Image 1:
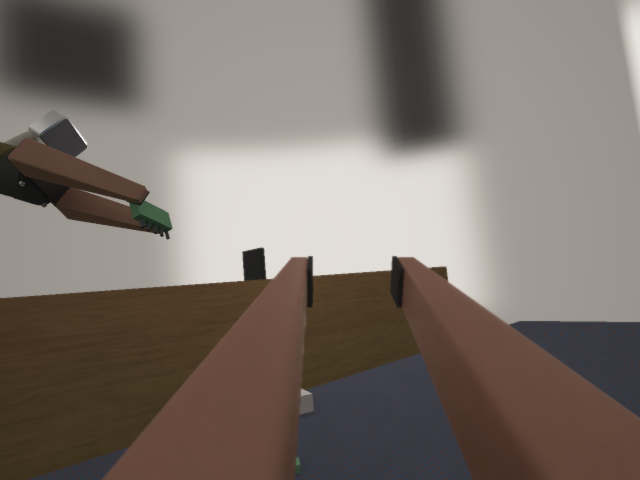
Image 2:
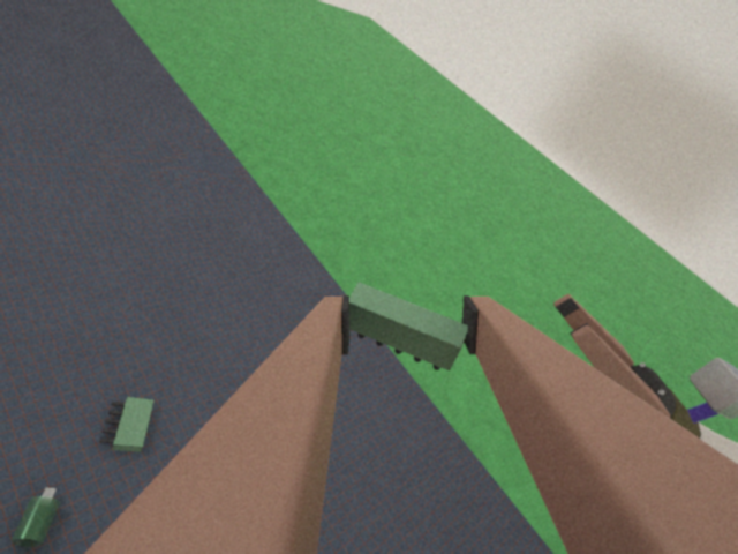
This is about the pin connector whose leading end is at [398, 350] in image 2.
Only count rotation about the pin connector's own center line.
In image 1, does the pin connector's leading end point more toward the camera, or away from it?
toward

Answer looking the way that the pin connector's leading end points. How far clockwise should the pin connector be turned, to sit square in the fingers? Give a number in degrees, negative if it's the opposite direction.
-23

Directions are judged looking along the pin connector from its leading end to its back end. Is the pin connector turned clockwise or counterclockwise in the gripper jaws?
counterclockwise
